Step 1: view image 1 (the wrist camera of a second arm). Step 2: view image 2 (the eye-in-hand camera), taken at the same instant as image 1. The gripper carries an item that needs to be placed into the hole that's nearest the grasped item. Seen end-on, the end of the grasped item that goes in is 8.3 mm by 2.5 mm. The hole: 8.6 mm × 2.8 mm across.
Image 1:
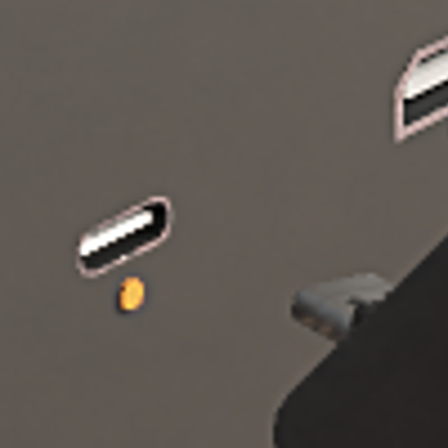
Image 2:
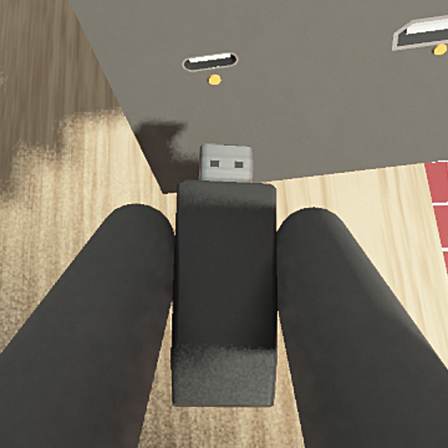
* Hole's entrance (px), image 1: [125, 235]
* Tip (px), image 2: [226, 147]
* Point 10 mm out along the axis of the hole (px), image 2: [212, 112]
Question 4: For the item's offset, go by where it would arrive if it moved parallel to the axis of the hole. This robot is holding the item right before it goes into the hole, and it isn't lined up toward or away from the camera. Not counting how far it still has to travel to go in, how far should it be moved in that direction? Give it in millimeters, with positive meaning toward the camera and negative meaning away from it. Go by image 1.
+2 mm
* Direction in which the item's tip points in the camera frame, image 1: [-0.73, -0.31, 0.61]
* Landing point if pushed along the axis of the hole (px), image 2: [221, 63]
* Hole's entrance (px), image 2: [210, 61]
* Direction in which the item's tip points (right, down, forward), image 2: [0.01, -0.97, 0.25]
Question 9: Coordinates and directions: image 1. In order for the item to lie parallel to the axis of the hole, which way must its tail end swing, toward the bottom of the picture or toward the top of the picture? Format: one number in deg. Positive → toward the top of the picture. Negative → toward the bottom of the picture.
10
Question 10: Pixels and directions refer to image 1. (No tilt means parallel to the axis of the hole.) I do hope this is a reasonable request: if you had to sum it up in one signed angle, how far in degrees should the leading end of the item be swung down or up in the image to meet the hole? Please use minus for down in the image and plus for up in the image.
-10°
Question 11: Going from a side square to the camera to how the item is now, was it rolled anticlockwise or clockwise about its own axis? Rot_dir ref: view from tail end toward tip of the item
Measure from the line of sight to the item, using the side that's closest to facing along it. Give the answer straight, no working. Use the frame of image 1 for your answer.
Anticlockwise
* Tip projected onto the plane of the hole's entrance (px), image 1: [143, 237]
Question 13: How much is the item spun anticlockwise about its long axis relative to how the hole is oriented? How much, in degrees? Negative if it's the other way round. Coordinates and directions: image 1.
-13
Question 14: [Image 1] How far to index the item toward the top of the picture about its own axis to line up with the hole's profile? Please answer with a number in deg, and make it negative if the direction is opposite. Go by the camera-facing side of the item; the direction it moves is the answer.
-13
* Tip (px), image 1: [333, 295]
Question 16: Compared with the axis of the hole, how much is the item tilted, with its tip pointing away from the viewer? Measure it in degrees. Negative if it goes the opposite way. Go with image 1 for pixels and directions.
0
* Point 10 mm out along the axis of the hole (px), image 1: [239, 271]
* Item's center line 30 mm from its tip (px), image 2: [223, 341]
